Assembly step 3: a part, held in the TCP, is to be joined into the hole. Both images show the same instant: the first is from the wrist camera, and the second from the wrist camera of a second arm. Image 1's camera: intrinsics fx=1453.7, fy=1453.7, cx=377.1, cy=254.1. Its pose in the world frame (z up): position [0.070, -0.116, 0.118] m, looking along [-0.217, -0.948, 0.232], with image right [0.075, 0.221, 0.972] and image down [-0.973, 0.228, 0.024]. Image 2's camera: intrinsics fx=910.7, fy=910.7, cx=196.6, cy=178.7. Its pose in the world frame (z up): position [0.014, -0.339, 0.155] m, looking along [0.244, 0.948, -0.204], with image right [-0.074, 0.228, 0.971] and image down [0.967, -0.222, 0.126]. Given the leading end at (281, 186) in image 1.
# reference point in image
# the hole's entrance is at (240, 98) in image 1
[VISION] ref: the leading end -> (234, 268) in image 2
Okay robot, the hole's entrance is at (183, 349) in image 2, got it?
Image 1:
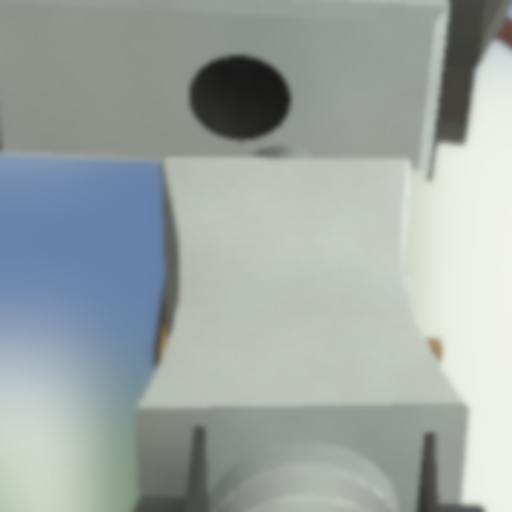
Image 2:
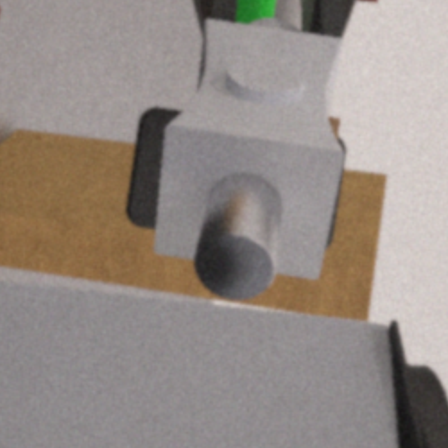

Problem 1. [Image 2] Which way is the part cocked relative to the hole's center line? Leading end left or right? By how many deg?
Left, 3°
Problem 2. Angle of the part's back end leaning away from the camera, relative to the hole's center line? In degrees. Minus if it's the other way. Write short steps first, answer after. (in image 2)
Leading end at (234, 268)
50 mm back along its center line: (266, 80)
If it were straight, that would be at (256, 25)
The difference has a component of 50.8 px away from the camera
At about 5.65 px/mm, that's 50.8 / 5.65 = 9.0 mm
Its back end leans asin(9.0 / 50) = 10° that way, so its leading end points towards the camera
Final answer: 10
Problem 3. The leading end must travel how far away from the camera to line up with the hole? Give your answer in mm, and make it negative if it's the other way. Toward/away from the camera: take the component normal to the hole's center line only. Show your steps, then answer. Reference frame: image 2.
Image 2: leading end at (234, 268), hole at (183, 349)
Image 1: leading end at (281, 186), hole at (240, 98)
Let g be the gap along the axis, d the offset away from image 2's camera, and s the offset to the right in image 2
s ≈ 4.2 mm
In image 2 it looks 9.2 mm out along the axis: 0.78 g - 0.62 d + 0.02 s = 9.2
In image 1 it looks 7.7 mm out along the axis: 0.55 g - 0.83 d - 0.06 s = 7.7
Solving: g = 8.6 mm, d = -3.9 mm
Final answer: 3.9
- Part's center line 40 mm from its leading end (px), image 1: (297, 442)
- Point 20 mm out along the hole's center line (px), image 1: (228, 227)
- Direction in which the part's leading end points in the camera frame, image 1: [-0.09, -0.48, 0.87]
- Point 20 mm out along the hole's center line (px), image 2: (201, 217)
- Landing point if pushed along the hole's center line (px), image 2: (228, 329)
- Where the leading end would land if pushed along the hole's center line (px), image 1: (283, 135)
